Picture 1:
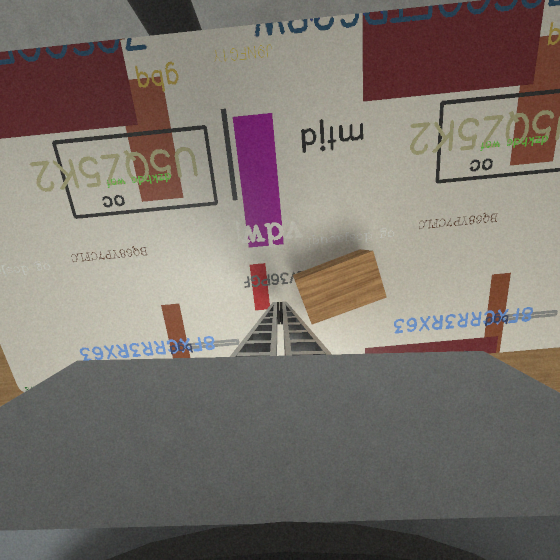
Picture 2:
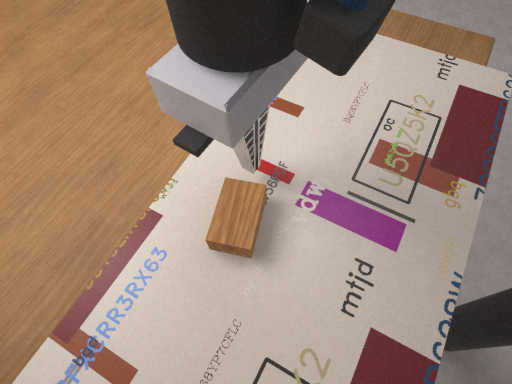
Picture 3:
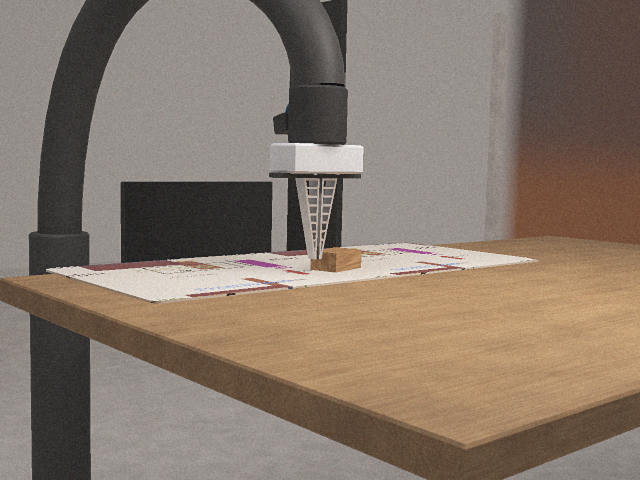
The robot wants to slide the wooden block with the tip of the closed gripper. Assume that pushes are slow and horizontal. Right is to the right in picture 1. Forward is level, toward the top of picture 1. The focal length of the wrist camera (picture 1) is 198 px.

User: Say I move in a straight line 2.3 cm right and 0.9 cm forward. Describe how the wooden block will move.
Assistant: It slides along with almost no turn.

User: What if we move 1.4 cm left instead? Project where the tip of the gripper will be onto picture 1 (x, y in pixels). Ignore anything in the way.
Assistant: [262, 309]

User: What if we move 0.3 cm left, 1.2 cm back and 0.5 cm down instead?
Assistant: [276, 320]

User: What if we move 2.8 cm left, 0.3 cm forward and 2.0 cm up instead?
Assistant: [241, 314]

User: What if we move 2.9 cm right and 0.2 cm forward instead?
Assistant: [314, 306]
